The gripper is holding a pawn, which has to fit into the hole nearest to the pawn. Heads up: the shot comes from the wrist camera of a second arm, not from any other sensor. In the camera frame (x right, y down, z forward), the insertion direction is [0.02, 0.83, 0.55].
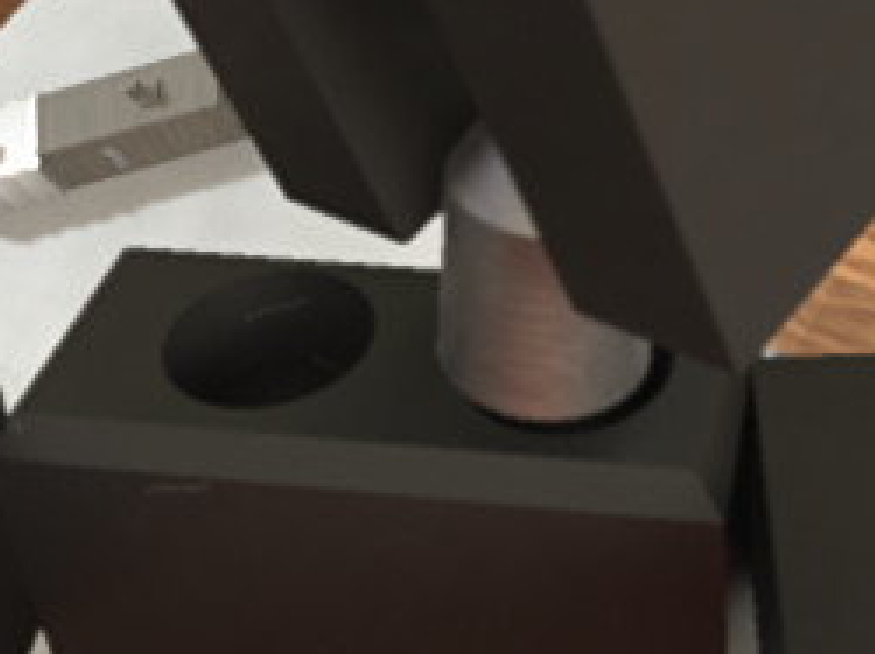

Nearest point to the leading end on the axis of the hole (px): [565, 337]
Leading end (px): [543, 354]
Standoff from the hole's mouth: 2 mm
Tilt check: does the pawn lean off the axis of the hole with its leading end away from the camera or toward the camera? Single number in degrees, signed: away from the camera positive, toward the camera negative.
-2
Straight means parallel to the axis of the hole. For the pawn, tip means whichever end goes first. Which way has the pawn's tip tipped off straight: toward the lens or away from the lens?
Toward the lens, by 2°.
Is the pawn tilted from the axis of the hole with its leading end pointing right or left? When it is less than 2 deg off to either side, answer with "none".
Left
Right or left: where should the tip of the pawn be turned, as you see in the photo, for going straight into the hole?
right
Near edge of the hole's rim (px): [575, 434]
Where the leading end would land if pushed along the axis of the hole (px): [546, 376]
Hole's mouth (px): [567, 358]
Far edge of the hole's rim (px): [560, 290]
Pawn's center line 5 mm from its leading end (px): [548, 298]
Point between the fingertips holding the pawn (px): [593, 186]
